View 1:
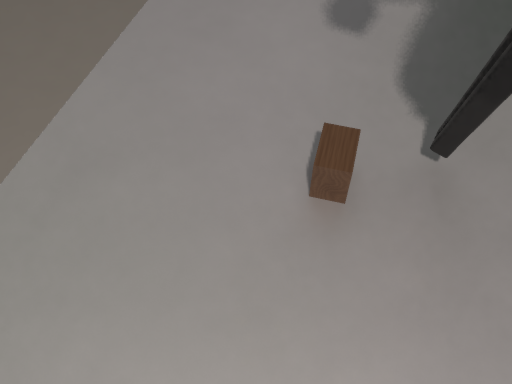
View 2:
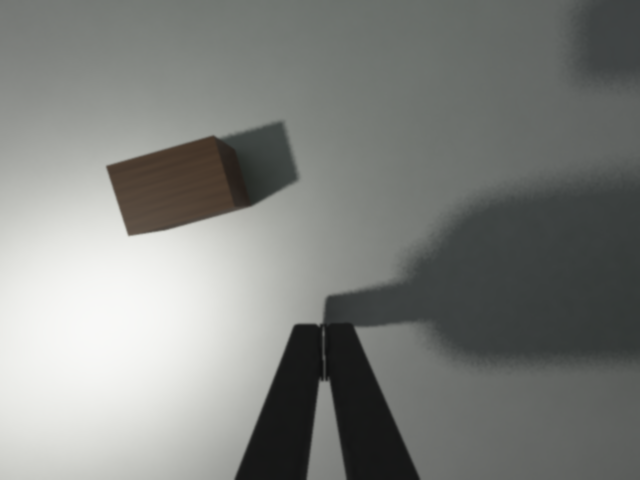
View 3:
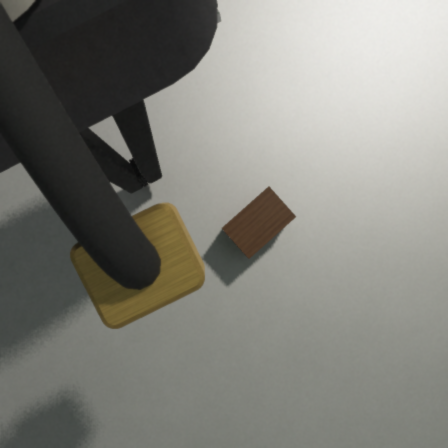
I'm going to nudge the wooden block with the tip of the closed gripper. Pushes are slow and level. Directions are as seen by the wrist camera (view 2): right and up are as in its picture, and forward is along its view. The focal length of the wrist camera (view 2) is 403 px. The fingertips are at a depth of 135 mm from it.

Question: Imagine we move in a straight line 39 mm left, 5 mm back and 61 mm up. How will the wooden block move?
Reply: It slides, and turns counterclockwise by about 60° (seen from above).

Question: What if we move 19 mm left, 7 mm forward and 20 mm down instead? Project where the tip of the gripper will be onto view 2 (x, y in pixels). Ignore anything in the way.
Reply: [269, 390]
